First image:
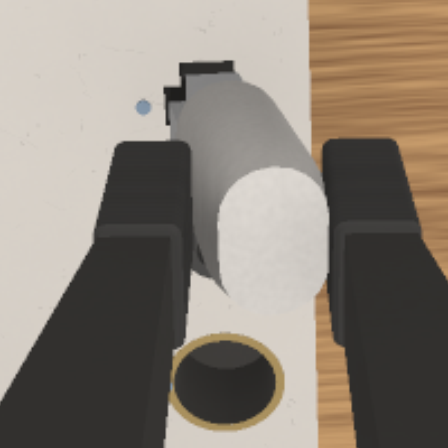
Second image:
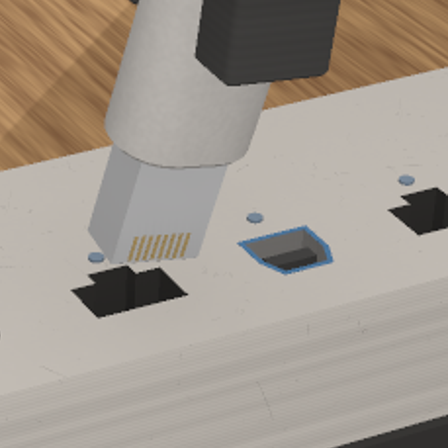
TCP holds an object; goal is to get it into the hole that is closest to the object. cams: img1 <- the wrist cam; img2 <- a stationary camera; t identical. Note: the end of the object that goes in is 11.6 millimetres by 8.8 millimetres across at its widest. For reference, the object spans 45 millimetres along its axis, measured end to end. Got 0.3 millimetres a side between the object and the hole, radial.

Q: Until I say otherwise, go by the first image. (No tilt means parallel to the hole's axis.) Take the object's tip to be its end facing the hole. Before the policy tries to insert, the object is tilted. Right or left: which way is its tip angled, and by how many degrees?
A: Left, 8 degrees
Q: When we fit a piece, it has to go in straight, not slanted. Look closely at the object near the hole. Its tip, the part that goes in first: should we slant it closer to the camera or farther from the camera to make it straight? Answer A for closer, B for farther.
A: A
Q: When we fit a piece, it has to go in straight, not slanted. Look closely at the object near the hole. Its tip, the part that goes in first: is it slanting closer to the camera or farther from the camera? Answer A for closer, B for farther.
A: B
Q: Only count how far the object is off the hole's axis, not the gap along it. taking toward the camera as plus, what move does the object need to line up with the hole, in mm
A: -1.1 mm
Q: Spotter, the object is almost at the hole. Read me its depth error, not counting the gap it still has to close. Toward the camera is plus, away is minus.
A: +1.1 mm
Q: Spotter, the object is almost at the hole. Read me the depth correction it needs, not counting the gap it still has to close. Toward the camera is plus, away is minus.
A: -1.1 mm
